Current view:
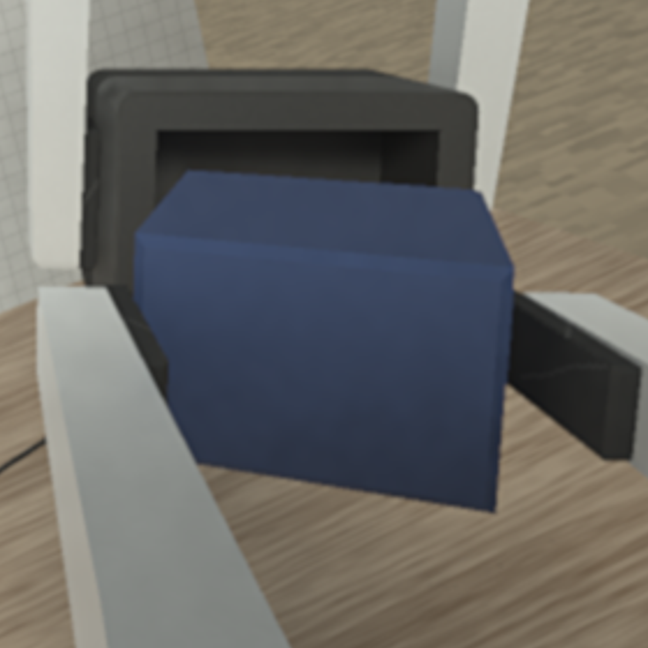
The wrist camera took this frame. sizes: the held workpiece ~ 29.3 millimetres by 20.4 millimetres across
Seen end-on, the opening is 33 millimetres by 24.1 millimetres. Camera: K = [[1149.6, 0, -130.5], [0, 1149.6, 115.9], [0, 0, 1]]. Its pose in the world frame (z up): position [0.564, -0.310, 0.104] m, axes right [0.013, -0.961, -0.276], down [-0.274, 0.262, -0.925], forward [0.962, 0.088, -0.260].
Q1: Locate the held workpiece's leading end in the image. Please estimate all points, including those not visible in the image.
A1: [323, 269]
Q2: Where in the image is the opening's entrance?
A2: [293, 229]
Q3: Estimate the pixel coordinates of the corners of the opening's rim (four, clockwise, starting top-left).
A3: [156, 129], [440, 130], [428, 328], [150, 325]
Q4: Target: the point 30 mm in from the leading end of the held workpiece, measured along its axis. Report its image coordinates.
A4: [309, 358]
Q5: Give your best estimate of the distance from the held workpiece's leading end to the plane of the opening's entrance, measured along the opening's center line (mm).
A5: 12.0 mm
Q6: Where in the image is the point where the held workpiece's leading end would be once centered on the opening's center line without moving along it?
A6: [327, 254]
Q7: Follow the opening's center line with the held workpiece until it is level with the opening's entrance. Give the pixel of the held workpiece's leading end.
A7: [289, 243]
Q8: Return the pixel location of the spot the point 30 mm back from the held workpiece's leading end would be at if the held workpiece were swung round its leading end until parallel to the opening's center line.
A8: [444, 364]
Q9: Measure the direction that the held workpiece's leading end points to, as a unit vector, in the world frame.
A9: [0.91, -0.34, -0.22]
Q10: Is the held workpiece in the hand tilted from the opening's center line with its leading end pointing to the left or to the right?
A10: right
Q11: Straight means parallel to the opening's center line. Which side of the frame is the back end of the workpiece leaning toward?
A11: Left
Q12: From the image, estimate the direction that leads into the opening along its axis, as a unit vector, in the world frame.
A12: [0.99, 0.00, -0.15]
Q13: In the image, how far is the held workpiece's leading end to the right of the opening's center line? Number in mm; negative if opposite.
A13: -0.3
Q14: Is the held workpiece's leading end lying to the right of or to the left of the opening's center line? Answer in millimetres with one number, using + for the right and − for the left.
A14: -0.3
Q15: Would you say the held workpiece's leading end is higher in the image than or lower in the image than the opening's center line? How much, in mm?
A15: lower, 1.7 mm
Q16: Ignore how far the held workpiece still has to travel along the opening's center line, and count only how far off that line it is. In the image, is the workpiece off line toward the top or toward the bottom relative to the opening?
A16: Toward the bottom
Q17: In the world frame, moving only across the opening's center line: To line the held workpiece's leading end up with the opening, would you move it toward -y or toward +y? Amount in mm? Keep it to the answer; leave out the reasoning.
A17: -y, 0.7 mm
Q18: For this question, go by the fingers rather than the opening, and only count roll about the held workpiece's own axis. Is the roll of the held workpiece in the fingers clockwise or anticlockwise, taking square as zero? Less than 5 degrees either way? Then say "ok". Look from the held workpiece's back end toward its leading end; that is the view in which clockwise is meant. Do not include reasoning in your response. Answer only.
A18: ok
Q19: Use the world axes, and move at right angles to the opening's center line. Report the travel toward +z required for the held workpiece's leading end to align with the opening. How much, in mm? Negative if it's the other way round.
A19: 1.5
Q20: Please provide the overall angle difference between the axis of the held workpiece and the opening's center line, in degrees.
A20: 20.4 degrees
